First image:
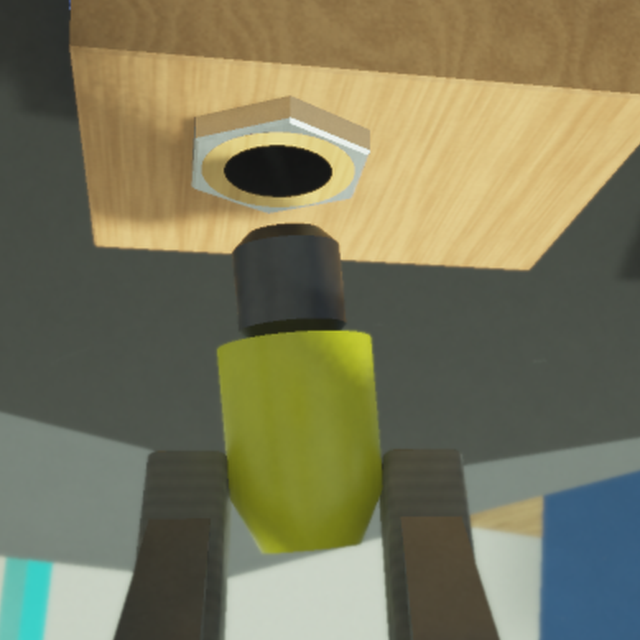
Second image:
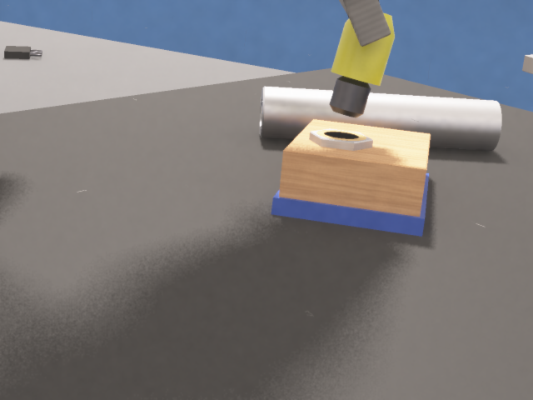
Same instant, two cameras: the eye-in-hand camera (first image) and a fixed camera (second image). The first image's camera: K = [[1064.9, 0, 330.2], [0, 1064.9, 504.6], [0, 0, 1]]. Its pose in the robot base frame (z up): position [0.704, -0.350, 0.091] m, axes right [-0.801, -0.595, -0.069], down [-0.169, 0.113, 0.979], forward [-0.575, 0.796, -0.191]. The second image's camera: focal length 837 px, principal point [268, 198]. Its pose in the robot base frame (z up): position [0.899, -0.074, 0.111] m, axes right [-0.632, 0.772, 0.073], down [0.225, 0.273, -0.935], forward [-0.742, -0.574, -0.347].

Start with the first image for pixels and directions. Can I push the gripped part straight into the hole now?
No. Tilt the gripped part's tail end 5 degrees left and 10 degrees toward the camera, pivoting on its tip. Shift the gripped part 0.001 m left. Then push it straight in.
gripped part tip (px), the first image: [284, 233]
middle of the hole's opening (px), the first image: [278, 172]
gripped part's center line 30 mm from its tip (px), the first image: [305, 471]
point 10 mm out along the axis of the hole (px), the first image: [278, 246]
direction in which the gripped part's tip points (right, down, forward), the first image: [-0.09, -1.00, 0.00]
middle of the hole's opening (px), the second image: [341, 135]
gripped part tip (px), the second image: [344, 114]
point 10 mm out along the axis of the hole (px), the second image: [344, 109]
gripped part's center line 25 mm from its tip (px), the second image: [363, 50]
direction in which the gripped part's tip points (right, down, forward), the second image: [-0.27, 0.94, 0.19]
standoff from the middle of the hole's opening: 0.008 m
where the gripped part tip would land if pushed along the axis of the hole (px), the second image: [342, 135]
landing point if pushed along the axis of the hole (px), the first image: [284, 173]
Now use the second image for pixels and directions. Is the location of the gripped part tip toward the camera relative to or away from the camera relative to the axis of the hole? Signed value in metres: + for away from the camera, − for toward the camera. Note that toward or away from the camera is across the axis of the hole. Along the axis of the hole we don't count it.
0.001
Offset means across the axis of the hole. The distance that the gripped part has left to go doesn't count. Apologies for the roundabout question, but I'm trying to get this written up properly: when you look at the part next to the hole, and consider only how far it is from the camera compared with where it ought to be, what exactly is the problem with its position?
It's too far from the camera
